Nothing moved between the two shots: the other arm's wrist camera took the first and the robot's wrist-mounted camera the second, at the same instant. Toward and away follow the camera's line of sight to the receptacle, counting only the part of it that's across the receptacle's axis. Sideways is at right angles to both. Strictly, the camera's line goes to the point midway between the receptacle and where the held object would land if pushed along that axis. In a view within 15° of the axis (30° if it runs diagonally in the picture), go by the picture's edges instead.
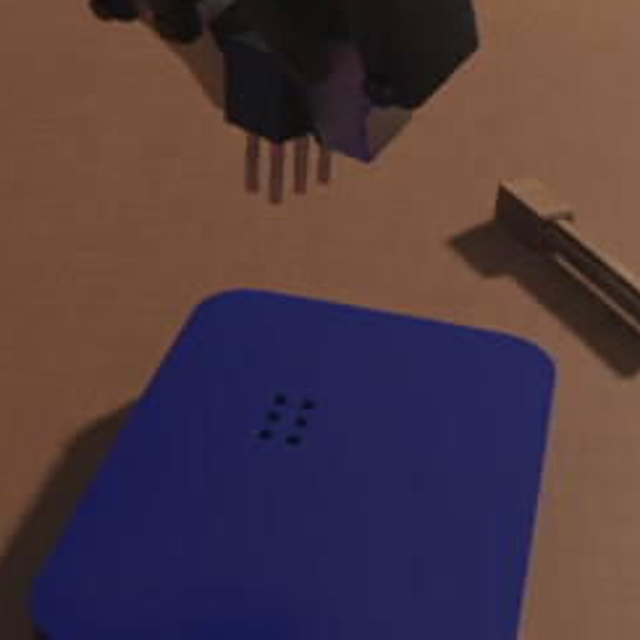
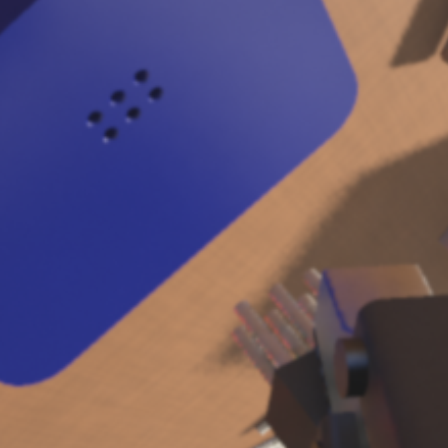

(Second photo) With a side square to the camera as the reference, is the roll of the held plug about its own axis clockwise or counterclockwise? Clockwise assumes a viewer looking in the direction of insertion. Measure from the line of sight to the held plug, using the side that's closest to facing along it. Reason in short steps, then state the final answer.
Across its tip, its midline runs from (234, 320) to (309, 285)
Square to the camera, that would run from (237, 331) to (308, 273)
So it's rolled about 28° clockwise
Final answer: clockwise
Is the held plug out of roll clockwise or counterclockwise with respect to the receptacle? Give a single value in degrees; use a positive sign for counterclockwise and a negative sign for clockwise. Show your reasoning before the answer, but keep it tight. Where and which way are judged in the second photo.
Across its tip, its midline runs from (234, 320) to (309, 285)
Matched to the receptacle, that would run from (238, 332) to (308, 272)
So it's rolled about 30° clockwise
Final answer: -30
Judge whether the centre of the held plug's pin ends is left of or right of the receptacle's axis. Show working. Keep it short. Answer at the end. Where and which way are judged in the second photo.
Tip at (273, 302), receptacle at (125, 106)
Gap along the axis ≈ 46.4 mm
Pushed straight in, it lands at (112, 113)
Its miss has a component of 14.3 px left
Scale that way ≈ 6.02 px/mm
Offset = 14.3 / 6.02 = 2.4 mm
Final answer: left
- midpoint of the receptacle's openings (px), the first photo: (286, 418)
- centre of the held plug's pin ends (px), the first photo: (287, 185)
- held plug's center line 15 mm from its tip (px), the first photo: (292, 94)
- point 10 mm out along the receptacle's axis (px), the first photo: (288, 372)
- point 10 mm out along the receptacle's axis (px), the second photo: (153, 137)
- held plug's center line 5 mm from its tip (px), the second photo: (295, 330)
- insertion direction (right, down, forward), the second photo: [-0.48, -0.67, 0.57]
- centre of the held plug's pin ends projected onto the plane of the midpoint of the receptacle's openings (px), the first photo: (278, 426)
